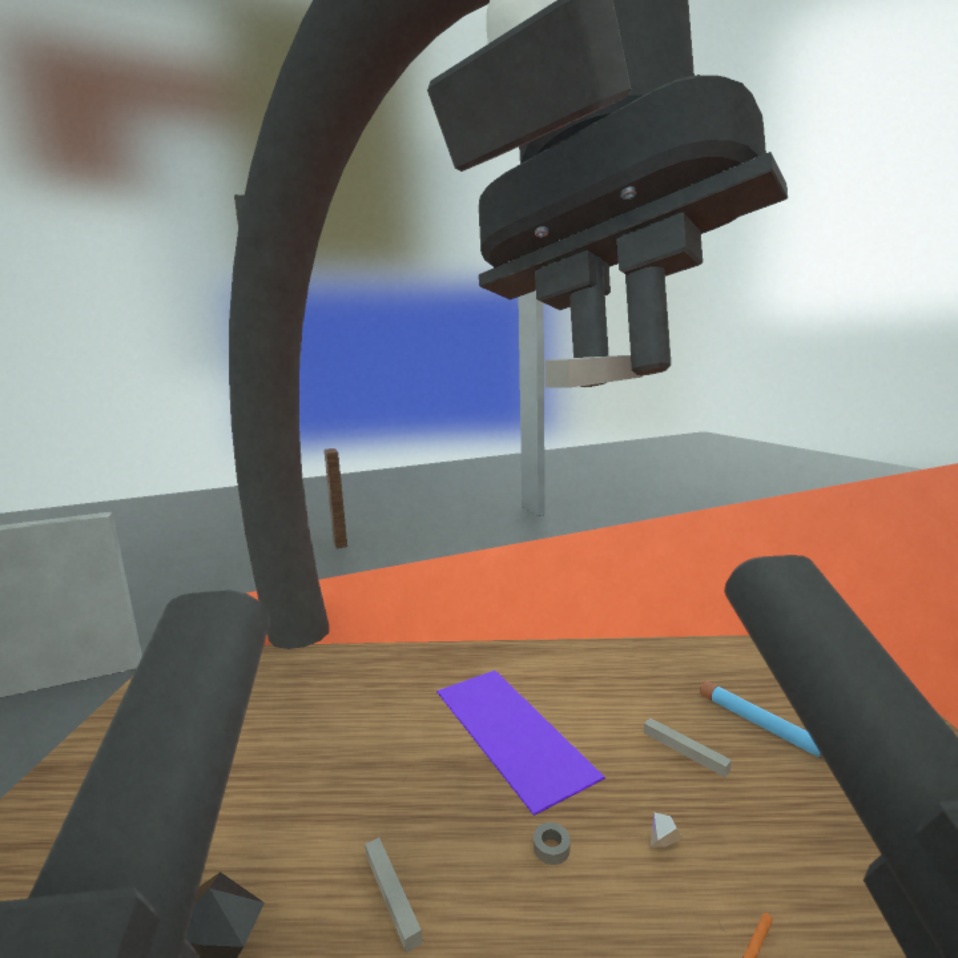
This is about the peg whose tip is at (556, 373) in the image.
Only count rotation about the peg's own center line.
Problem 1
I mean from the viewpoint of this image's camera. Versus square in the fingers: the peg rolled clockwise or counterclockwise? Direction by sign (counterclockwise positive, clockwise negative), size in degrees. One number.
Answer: -12

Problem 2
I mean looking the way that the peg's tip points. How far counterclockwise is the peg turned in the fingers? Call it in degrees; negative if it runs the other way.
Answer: +12

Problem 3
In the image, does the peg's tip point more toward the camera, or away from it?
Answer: toward
